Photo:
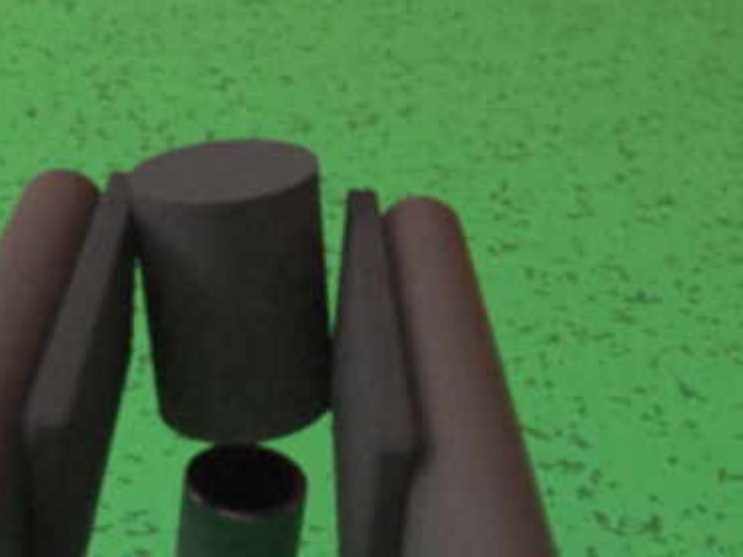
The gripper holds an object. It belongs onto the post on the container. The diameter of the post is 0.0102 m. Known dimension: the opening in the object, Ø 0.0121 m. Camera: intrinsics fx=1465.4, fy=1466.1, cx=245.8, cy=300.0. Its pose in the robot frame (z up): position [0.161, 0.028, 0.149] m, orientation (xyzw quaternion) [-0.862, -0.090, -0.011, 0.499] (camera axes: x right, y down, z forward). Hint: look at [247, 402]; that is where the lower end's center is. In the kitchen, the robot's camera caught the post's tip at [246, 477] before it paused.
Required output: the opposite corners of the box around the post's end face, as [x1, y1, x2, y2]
[183, 440, 308, 517]
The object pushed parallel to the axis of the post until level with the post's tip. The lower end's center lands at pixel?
[242, 437]
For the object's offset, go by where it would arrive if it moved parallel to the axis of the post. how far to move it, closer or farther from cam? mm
closer, 5 mm
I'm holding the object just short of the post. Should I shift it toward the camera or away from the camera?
I should shift it toward the camera.
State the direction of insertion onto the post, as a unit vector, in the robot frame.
[0.00, 0.00, -1.00]
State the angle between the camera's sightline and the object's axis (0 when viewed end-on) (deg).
62
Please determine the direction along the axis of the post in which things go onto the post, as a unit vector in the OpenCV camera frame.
[-0.11, 0.86, 0.50]
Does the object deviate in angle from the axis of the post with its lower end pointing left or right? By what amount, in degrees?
12° right
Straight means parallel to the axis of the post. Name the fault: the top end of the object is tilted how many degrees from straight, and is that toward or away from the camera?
6 degrees away from the camera
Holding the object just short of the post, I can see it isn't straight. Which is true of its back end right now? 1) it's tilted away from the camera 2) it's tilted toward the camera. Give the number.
1
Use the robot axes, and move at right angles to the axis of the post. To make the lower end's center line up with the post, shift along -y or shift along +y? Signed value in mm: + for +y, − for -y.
-5
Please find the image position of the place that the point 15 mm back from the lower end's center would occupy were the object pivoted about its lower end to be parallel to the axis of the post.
[268, 242]
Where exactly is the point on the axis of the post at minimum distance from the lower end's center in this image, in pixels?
[251, 441]
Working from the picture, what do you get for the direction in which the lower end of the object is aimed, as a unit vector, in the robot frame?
[0.21, -0.08, -0.97]
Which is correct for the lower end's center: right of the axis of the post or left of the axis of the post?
left
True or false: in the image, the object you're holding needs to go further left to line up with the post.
False
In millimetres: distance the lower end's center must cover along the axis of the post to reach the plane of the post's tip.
4 mm
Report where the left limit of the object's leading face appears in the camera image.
[158, 406]
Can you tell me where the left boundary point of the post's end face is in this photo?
[183, 469]
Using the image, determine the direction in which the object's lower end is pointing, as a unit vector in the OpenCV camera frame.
[0.09, 0.91, 0.40]
